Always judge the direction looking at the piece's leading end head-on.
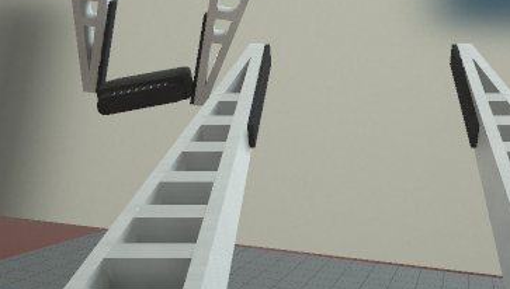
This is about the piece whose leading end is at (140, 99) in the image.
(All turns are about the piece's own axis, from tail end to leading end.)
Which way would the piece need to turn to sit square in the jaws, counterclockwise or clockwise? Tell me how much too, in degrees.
clockwise, 18.4°
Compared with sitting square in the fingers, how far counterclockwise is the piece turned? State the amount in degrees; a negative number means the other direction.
18.4
